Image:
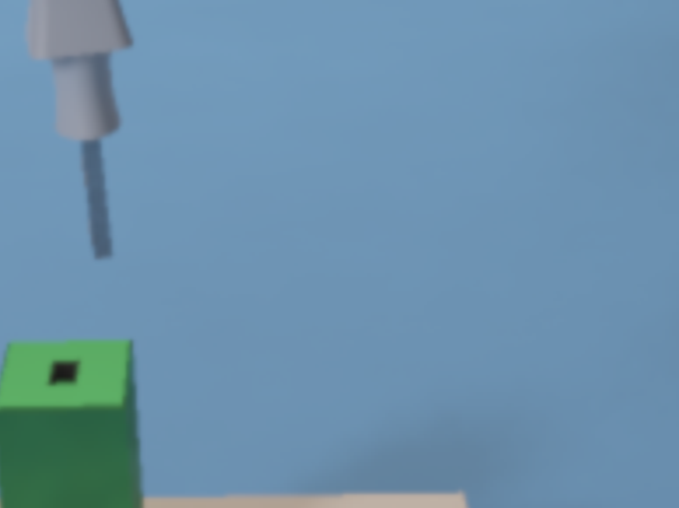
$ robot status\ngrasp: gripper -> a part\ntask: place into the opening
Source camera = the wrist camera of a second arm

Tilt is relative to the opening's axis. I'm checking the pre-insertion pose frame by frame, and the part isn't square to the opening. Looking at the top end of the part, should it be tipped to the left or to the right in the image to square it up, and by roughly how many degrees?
To the right, about 2°
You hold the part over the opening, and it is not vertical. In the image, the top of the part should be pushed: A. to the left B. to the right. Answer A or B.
B
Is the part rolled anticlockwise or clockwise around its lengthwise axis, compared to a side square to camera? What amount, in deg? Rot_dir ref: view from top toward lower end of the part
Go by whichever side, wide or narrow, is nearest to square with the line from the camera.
Unclear from this view: probably between 16° clockwise and 19° anticlockwise. A closer look or another angle would help.
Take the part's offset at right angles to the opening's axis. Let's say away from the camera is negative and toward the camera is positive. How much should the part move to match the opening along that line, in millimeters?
-10.2 mm
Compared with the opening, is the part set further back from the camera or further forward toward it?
Further forward
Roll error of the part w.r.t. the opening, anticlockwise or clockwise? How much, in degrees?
Can't tell exactly from this view: probably between 8° clockwise and 27° anticlockwise. A closer look or another angle would help.
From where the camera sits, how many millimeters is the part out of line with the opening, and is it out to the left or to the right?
5.2 mm, to the right
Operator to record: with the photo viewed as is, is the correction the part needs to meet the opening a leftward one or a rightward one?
Leftward
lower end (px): (102, 250)
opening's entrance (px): (64, 372)
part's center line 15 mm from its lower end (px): (87, 117)
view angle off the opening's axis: 65°
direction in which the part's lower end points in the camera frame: [0.12, 0.96, 0.24]
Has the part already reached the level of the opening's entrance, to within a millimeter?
no
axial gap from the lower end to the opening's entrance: 18.7 mm
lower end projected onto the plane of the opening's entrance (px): (112, 409)
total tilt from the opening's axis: 2°
